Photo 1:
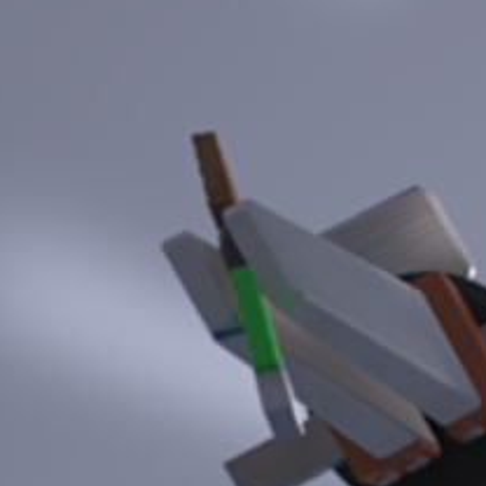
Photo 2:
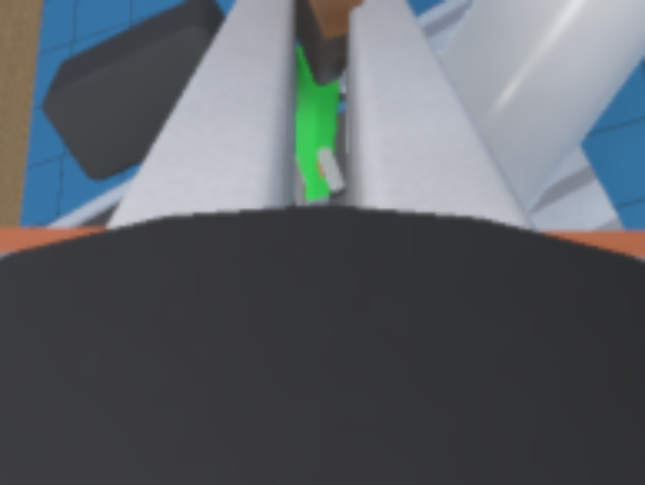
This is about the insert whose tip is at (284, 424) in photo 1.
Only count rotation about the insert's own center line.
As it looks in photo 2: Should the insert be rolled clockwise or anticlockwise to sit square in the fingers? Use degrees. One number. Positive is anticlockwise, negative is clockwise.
-19
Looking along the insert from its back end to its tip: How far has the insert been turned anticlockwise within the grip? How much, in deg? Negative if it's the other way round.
+19
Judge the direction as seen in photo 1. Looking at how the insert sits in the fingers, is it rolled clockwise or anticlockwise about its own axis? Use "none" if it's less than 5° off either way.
clockwise
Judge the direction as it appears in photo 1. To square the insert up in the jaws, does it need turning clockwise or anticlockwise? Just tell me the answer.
anticlockwise
